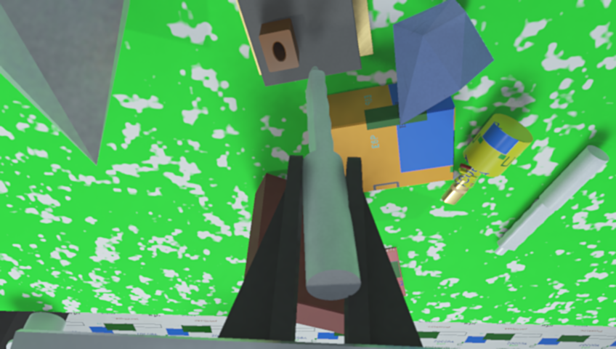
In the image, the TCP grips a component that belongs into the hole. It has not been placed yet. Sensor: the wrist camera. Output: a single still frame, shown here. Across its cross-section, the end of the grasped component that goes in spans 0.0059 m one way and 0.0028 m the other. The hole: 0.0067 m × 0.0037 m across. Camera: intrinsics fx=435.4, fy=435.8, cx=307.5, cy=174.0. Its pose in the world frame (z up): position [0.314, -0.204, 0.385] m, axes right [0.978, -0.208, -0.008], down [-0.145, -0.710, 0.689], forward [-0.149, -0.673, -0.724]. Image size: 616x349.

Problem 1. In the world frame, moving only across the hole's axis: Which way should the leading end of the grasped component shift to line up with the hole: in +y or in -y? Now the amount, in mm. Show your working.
Move right ≈ -11.6 mm, along [0.96, -0.27, 0.00]
Move away from the camera ≈ -6.2 mm, along [-0.27, -0.96, 0.00]
y: -11.6 × -0.27 + -6.2 × -0.96 = 9.1 mm
Answer: 9.1 mm +y

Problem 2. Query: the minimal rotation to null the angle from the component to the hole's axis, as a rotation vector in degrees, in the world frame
[0, -3, 0]

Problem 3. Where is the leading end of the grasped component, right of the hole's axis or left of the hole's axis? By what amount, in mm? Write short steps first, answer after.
Tip at (314, 73), hole at (279, 51)
Gap along the axis ≈ 1.6 mm
Pushed straight in, it lands at (314, 71)
Its miss has a component of 35.7 px right
Scale that way ≈ 3.08 px/mm
Offset = 35.7 / 3.08 = 11.6 mm
Answer: 11.6 mm right

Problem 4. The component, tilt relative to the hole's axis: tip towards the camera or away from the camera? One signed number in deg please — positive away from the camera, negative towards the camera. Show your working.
Tip at (314, 73)
50 mm back along its center line: (323, 179)
If it were straight, that would be at (314, 180)
The difference has a component of 1.8 px towards the camera
At about 2.95 px/mm, that's 1.8 / 2.95 = 0.6 mm
Its back end leans asin(0.6 / 50) = 1° that way, so its tip points away from the camera
Answer: 1

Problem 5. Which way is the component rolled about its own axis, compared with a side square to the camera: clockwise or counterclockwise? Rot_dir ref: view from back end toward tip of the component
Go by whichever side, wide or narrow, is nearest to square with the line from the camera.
Clockwise

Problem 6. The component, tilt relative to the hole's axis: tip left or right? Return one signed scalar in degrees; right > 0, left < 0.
-3

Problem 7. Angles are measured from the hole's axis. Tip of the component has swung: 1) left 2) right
1

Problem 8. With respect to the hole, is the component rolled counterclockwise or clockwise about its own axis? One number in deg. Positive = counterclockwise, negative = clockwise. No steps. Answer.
-20

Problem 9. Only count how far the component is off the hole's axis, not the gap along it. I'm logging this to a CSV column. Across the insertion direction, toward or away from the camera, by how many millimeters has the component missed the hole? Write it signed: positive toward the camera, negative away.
-6.2

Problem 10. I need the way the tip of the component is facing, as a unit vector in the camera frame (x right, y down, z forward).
[-0.04, -0.68, 0.73]

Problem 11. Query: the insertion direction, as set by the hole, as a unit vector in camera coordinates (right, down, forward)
[0.01, -0.69, 0.72]
